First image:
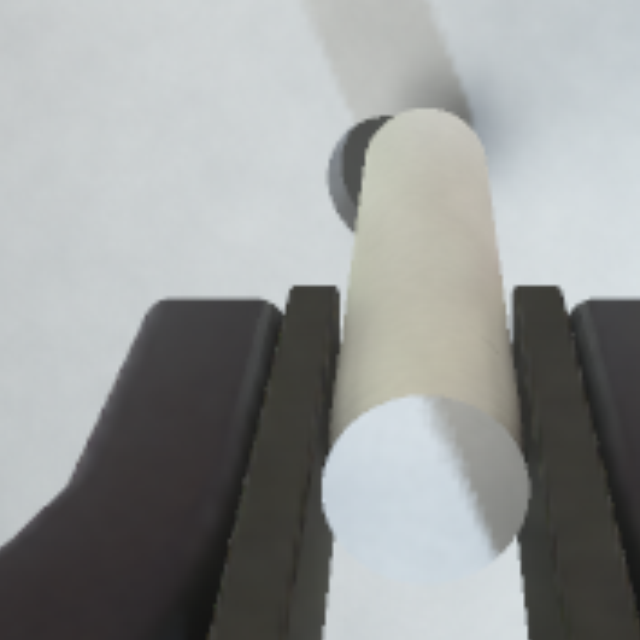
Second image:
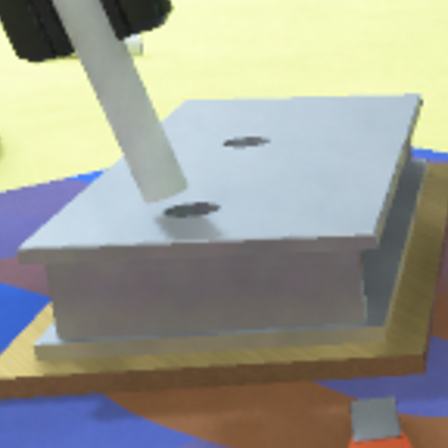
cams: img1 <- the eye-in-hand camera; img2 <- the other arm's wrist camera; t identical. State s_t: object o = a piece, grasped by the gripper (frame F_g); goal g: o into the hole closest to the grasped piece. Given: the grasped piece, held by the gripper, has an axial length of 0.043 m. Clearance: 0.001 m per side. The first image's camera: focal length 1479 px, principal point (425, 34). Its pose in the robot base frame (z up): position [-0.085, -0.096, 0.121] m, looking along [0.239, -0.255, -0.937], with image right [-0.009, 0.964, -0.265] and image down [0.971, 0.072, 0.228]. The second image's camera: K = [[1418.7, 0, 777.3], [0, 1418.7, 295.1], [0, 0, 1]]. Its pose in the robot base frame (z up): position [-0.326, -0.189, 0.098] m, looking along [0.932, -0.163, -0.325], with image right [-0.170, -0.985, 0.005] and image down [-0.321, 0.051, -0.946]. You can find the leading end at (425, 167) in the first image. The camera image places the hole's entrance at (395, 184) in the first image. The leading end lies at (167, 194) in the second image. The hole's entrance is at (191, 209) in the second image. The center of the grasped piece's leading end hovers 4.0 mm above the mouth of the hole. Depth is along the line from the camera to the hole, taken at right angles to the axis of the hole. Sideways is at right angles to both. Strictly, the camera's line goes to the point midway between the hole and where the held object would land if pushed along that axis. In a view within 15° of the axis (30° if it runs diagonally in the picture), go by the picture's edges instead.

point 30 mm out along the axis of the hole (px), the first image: (233, 368)
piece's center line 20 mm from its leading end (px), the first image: (425, 278)
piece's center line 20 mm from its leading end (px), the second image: (121, 93)
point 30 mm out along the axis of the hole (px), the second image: (170, 52)
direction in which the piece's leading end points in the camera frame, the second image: [0.25, 0.89, 0.38]
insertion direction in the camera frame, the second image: [0.00, 0.95, 0.33]
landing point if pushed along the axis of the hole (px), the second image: (169, 214)
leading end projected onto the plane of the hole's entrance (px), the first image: (440, 149)

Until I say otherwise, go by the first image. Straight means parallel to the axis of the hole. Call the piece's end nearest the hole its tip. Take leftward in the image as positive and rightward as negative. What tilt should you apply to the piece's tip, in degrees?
-15°

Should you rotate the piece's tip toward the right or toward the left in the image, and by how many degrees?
Toward the right, 15°

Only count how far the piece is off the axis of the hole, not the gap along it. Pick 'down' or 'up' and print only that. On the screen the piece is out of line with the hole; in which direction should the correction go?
down

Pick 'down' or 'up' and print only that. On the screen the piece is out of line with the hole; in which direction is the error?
up

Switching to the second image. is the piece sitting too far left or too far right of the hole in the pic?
too far left
